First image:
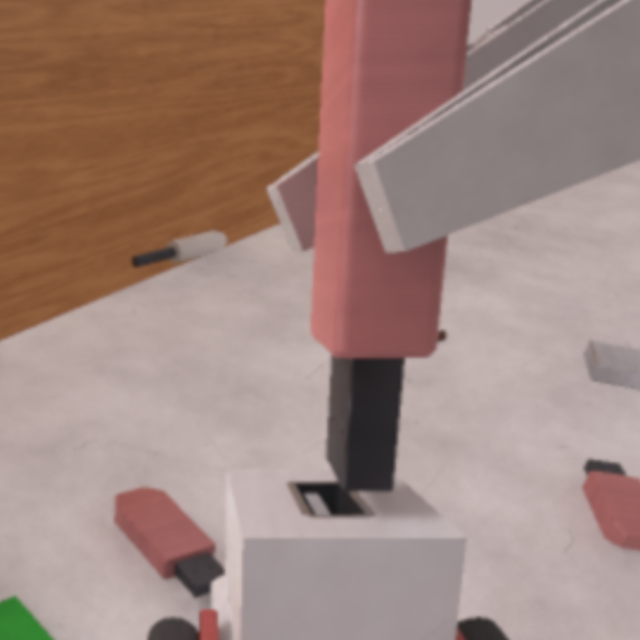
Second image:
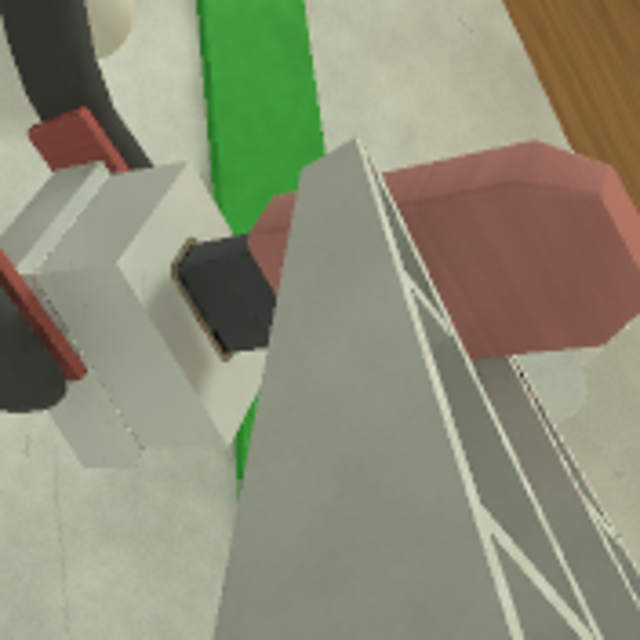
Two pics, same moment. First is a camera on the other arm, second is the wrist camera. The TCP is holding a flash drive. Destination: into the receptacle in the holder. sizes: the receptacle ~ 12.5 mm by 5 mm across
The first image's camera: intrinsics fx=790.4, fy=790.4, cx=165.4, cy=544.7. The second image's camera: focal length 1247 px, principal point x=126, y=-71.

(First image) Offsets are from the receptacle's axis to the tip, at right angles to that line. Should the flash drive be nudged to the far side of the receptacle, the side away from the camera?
Yes
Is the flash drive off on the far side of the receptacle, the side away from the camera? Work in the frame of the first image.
No
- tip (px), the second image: x=211, y=298
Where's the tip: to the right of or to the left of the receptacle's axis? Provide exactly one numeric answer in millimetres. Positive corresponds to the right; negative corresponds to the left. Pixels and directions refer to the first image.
2.7
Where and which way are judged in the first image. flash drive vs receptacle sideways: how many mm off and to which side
2.7 mm, right
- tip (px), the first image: x=356, y=474
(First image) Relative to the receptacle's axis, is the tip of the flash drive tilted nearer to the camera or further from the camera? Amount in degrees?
further, 2°
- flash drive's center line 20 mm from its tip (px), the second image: x=360, y=274
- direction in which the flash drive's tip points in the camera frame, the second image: [-0.72, 0.30, 0.62]
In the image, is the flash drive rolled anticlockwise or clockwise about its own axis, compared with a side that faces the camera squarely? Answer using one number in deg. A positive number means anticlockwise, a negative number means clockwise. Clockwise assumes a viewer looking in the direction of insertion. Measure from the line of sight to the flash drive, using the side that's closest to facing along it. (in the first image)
11
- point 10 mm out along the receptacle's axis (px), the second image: x=279, y=291
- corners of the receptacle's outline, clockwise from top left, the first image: x=293, y=483, x=341, y=482, x=366, y=515, x=311, y=515
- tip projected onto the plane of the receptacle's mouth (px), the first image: x=355, y=502
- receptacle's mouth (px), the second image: x=208, y=299
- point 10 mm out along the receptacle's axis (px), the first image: x=333, y=396
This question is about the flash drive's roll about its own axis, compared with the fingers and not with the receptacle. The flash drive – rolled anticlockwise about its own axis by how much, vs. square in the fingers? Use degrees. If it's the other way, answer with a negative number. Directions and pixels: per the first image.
-13
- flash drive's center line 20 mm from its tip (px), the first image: x=372, y=251
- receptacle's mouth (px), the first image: x=327, y=498
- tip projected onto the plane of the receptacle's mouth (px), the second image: x=192, y=300
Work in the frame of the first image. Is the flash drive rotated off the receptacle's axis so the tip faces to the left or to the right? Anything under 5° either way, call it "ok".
ok
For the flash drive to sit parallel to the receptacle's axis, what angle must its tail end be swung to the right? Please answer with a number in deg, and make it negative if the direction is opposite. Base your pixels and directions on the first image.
0
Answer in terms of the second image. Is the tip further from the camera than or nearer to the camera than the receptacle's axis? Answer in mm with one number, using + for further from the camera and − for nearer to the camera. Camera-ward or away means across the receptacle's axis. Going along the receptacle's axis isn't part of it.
-3.0
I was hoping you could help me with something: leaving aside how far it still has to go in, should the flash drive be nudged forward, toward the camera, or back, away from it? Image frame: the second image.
back
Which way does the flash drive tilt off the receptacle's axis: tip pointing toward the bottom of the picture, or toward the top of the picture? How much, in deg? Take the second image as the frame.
down, 2°
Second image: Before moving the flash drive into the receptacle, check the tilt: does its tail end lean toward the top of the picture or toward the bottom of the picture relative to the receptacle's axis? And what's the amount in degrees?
up, 2°
